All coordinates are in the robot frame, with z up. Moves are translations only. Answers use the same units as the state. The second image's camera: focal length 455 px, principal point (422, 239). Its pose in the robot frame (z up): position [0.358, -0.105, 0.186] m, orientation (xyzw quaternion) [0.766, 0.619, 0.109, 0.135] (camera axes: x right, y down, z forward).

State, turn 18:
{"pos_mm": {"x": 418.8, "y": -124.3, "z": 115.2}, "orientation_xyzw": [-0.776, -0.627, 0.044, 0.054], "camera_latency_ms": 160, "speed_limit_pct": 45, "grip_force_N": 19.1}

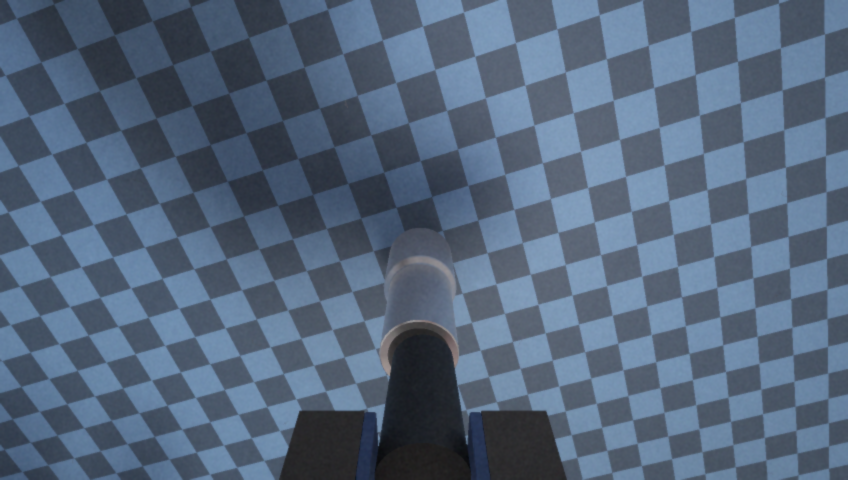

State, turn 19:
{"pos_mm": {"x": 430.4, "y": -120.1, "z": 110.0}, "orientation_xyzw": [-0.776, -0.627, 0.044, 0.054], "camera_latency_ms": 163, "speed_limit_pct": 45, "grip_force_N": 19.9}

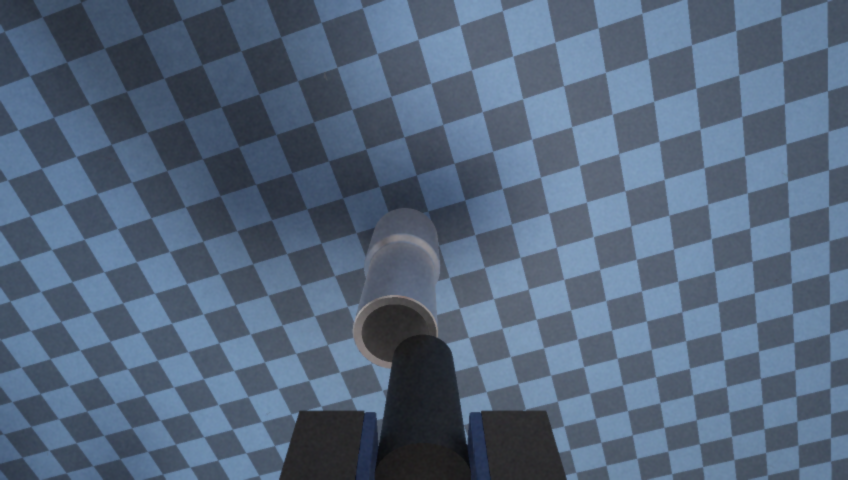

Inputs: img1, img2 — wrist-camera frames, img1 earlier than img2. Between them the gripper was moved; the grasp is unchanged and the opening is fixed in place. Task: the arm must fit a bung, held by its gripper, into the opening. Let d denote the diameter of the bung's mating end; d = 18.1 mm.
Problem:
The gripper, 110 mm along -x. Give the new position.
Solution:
{"x": 320.4, "y": -120.1, "z": 110.0}
